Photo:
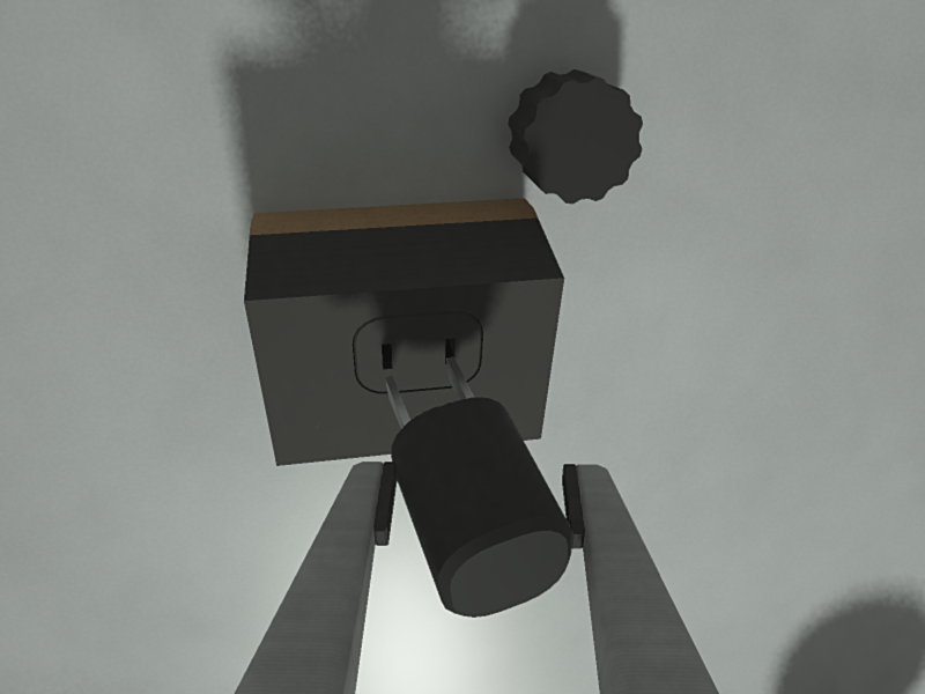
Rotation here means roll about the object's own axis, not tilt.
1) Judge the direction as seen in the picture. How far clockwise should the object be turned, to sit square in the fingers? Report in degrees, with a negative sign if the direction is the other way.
4

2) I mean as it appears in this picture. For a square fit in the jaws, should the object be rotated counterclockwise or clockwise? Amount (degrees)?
4° clockwise

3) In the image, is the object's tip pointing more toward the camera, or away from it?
Away

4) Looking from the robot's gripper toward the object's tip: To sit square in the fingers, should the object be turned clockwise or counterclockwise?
Clockwise
